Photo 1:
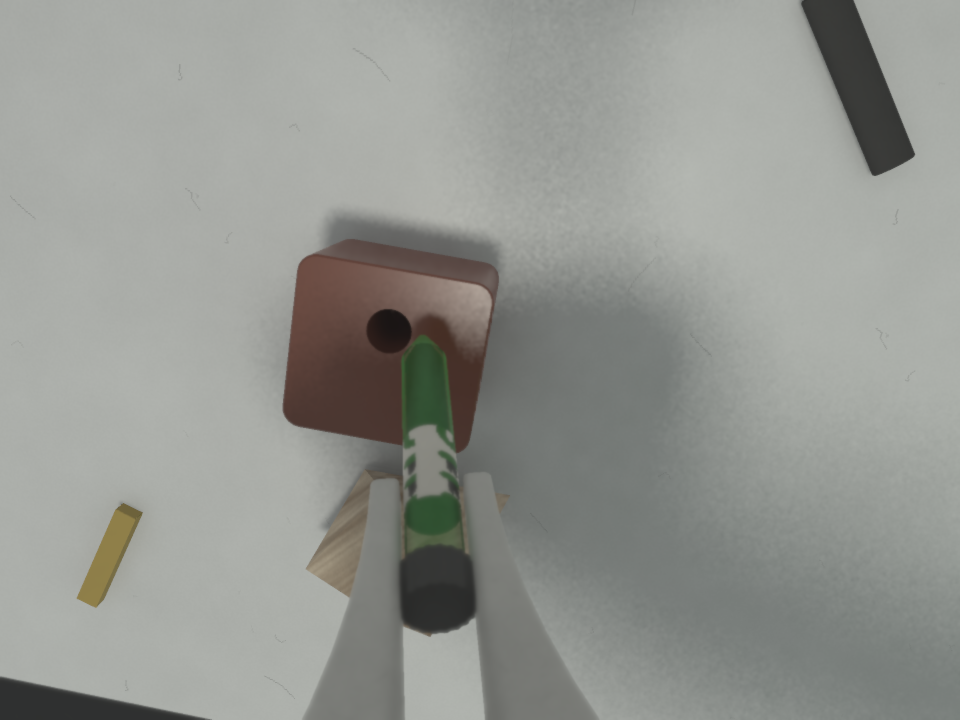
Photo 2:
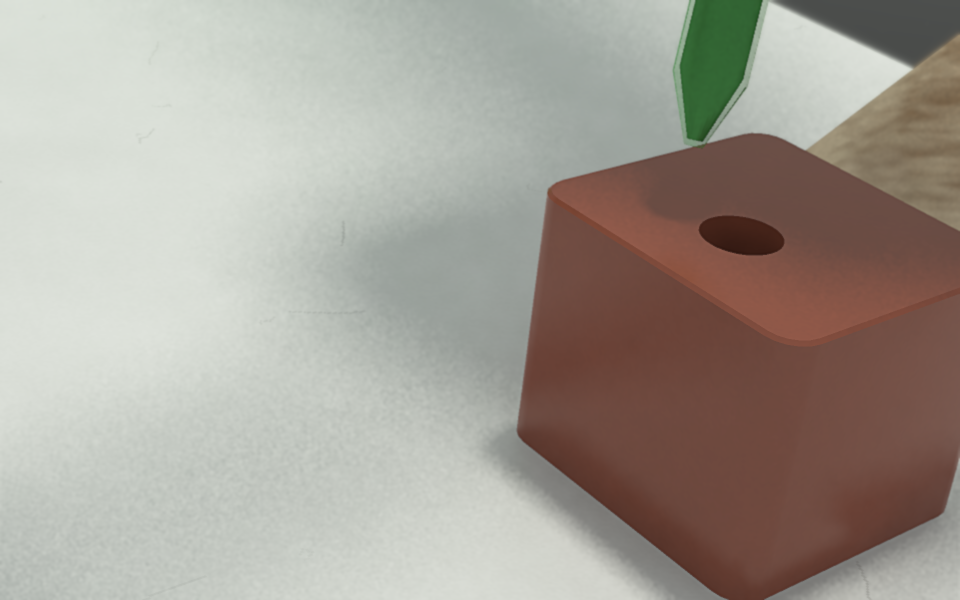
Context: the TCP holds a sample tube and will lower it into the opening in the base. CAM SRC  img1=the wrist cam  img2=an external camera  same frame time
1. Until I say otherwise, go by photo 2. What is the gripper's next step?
Tilt the sample tube's tail end 4° to the left and 22° nearer to the camera, pivoting on its tip. Move the sample tube 0.82 cm to the right and 0.48 cm nearer to the camera. Then push it straight in.
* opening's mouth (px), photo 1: (388,331)
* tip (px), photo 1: (422,339)
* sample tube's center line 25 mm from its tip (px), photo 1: (426,405)
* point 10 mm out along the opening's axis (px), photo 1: (381,340)
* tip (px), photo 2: (693,146)
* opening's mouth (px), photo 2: (741,235)
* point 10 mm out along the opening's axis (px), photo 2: (754,165)
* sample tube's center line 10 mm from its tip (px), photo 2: (711,71)
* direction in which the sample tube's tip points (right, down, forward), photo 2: [-0.22, 0.97, 0.13]
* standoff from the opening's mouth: 0.92 cm
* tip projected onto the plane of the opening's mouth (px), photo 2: (682,208)
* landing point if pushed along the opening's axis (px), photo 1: (427,331)
